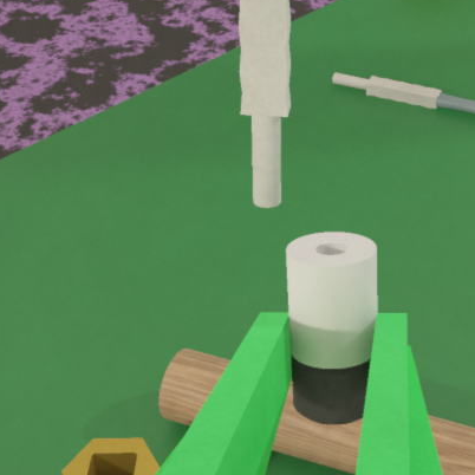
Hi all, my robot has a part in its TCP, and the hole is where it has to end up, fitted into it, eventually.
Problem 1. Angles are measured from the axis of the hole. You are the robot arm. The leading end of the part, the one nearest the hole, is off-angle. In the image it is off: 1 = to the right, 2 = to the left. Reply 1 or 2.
2

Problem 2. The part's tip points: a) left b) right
a

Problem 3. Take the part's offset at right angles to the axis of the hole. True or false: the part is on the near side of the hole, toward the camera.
False

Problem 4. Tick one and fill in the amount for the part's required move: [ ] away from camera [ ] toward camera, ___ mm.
Toward camera, 14.5 mm

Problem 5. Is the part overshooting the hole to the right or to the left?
left

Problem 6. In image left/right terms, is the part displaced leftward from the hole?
Yes

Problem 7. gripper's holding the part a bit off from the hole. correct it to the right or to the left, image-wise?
to the right

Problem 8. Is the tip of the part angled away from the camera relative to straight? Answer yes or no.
yes

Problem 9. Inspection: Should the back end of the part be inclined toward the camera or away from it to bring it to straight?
The back end should be inclined 4.0° away from the camera.

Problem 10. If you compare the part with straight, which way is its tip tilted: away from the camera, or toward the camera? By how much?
Away from the camera, 4.0 degrees
